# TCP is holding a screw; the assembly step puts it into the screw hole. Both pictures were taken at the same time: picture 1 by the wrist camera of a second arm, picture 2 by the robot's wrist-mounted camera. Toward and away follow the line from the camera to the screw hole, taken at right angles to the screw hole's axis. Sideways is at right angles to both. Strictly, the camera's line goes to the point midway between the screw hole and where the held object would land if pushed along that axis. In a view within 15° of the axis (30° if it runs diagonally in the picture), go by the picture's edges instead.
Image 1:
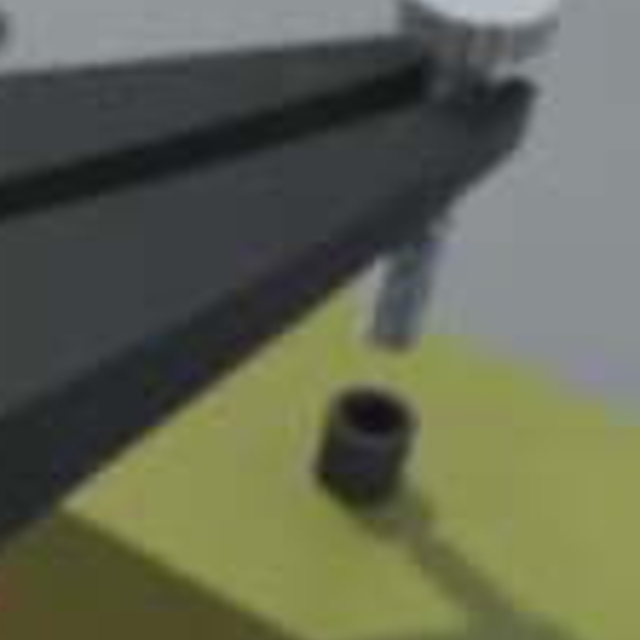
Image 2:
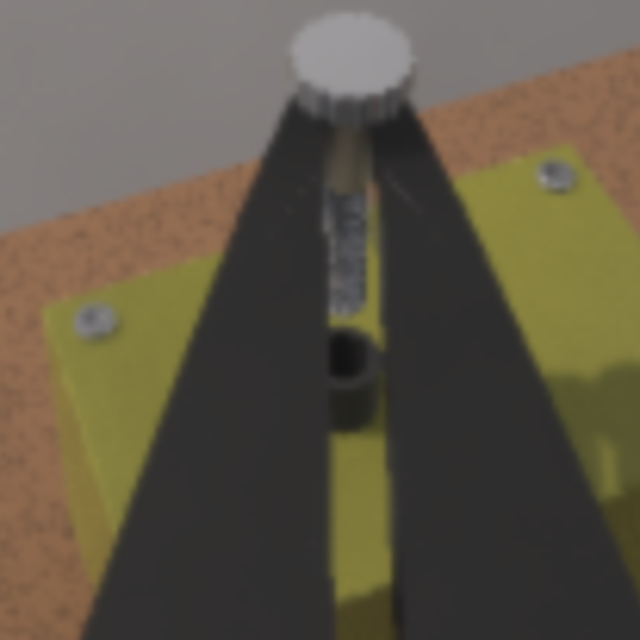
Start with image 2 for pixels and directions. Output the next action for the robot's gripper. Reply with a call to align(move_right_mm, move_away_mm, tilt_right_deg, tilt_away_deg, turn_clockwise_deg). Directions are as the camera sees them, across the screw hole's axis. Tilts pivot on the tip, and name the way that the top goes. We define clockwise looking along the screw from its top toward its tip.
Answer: align(0.3, 0.2, 0, 0, 0)
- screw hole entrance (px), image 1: (372, 415)
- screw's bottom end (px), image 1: (389, 337)
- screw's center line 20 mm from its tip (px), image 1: (437, 158)
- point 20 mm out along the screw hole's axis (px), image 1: (415, 252)
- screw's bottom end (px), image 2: (343, 300)
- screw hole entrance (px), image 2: (343, 356)
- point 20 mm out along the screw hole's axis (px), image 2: (347, 237)
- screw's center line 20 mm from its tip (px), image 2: (347, 172)
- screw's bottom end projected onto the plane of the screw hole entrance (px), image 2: (340, 357)
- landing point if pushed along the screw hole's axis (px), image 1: (369, 414)
